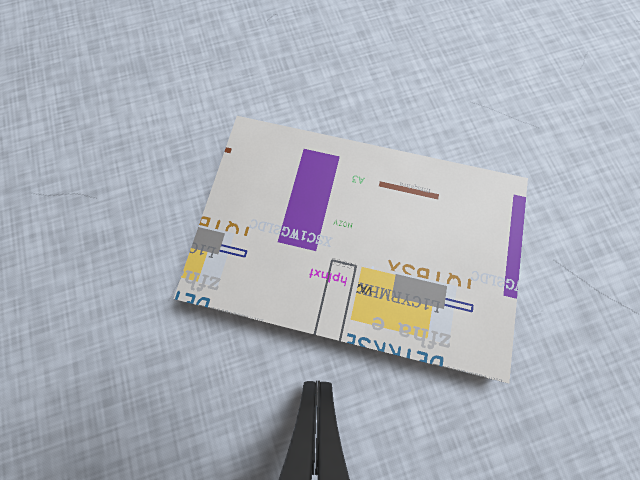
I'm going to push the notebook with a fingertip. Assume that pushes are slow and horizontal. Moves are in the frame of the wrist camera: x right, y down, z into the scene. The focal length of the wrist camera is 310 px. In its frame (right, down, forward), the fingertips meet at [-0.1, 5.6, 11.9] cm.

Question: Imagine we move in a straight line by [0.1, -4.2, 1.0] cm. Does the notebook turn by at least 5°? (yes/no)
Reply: yes
